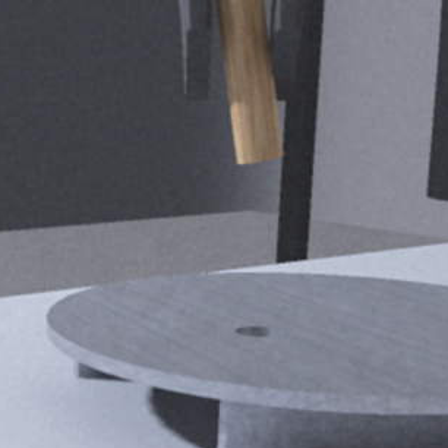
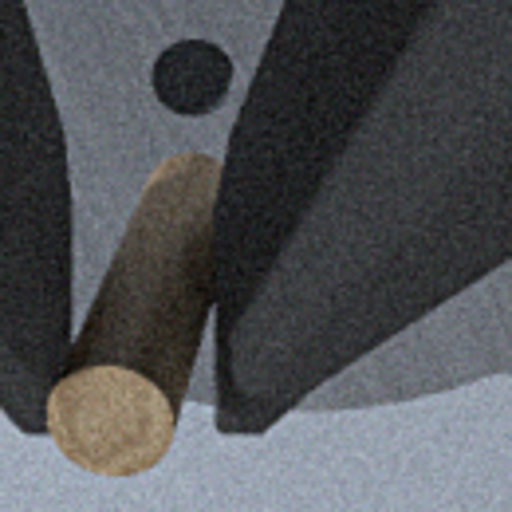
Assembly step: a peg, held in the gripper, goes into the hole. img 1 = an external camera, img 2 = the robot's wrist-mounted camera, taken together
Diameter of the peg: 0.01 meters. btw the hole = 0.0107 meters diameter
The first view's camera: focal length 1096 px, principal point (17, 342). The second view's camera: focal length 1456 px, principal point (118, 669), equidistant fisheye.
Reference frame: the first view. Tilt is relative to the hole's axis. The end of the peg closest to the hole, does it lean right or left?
It leans right.

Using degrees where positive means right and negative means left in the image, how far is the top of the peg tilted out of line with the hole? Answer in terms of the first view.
-11°

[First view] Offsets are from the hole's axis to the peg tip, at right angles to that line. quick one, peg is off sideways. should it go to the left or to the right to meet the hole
to the right
